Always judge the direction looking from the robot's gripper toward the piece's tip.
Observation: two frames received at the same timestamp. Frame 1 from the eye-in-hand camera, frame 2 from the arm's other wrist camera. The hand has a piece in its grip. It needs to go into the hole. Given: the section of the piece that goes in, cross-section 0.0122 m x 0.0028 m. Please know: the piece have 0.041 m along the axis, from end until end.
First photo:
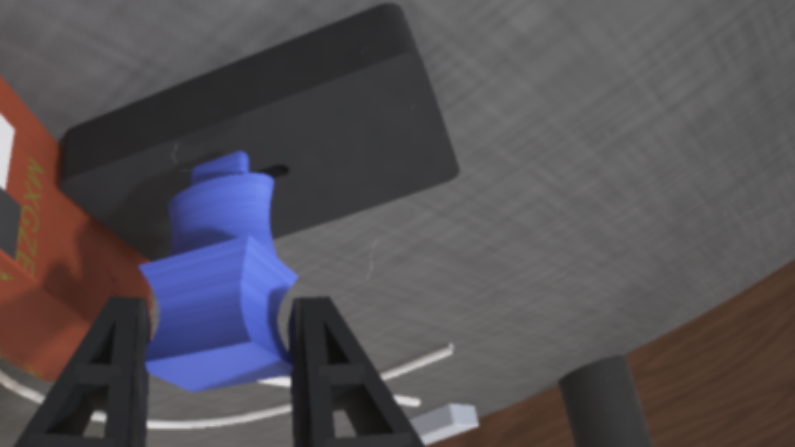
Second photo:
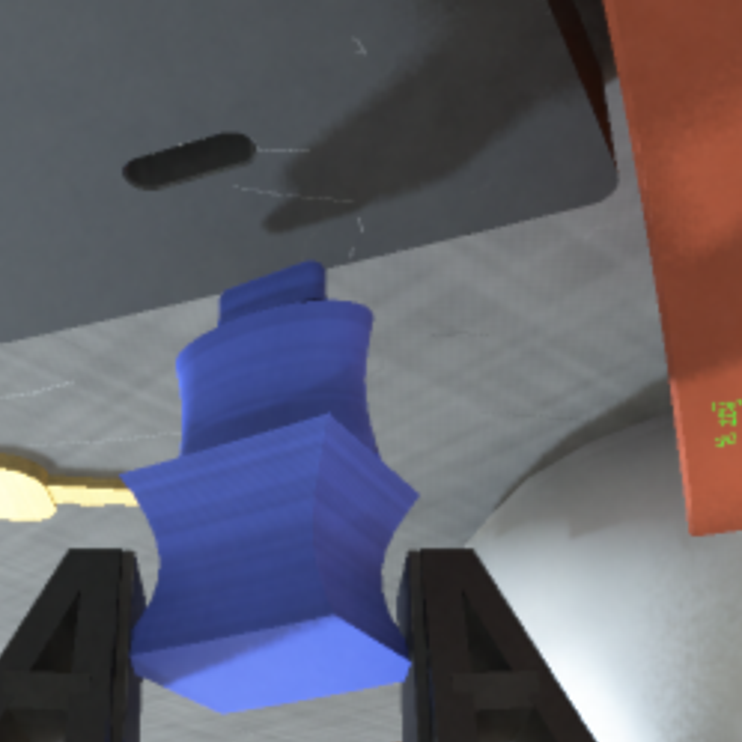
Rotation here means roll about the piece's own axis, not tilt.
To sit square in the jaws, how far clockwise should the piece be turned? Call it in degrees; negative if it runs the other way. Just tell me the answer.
31.0
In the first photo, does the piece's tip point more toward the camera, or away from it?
away
